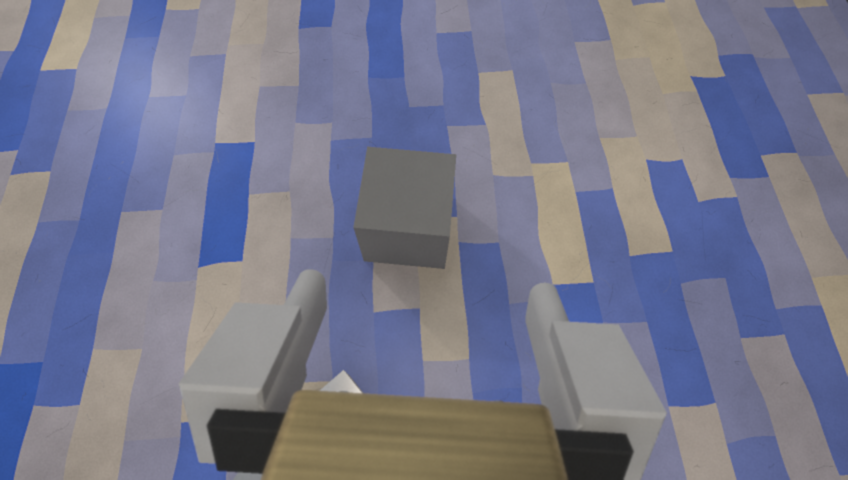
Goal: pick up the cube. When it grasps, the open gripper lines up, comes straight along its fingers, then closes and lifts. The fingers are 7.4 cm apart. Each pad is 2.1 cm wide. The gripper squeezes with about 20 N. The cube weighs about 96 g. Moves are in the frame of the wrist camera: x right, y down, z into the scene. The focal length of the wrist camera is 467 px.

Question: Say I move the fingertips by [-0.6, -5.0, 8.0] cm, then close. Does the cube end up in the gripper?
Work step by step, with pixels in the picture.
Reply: Open fingertips: [346, 184] and [483, 192]
Their height above the table: 3.5 cm
Way in: clear.
The fingers overlap it by 3.1 cm from their tips.
Width at the pads: 4.7 cm
Once gripped, the pads press on it head-on.
Weight: about 96 g
Center of mass: [407, 210]
The pads can hold that.
Answer: Yes.

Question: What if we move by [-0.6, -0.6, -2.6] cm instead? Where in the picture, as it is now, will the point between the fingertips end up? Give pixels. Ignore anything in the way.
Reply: [408, 291]

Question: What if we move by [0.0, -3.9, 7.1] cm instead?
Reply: [425, 207]

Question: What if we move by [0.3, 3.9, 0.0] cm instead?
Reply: [436, 404]

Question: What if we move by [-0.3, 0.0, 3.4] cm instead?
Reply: [419, 289]

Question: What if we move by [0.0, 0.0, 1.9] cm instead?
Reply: [426, 293]

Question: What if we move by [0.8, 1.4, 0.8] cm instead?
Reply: [446, 332]

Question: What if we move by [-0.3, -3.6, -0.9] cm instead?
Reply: [419, 198]

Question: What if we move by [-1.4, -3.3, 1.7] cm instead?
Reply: [391, 213]
